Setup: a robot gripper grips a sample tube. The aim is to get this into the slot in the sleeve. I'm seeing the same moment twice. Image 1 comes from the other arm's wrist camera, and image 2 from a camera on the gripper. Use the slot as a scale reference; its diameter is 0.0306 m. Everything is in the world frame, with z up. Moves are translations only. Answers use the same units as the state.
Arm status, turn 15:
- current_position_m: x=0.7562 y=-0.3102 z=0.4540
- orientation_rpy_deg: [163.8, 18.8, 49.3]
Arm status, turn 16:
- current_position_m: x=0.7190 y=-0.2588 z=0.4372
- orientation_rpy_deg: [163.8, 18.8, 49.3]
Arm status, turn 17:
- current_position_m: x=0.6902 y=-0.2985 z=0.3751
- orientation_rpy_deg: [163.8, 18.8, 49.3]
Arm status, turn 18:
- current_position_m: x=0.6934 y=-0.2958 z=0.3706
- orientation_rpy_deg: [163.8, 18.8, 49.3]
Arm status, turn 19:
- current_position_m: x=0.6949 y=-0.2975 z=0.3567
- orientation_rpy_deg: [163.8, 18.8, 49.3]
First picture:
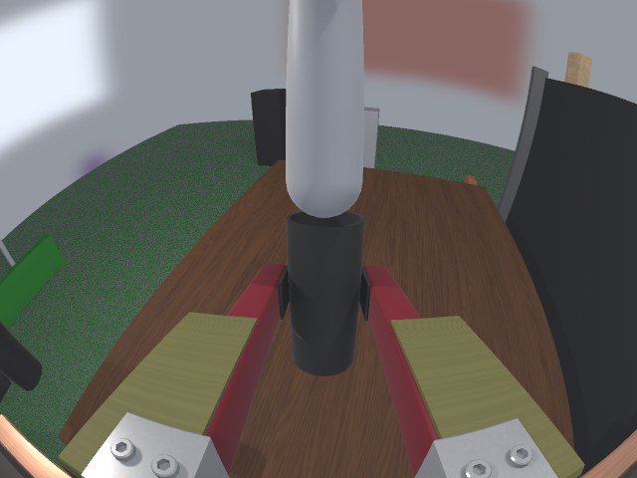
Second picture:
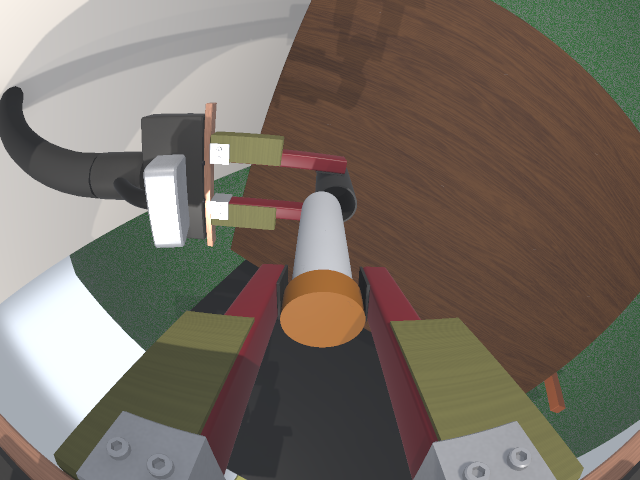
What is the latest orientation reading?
[163.8, 18.8, 49.3]
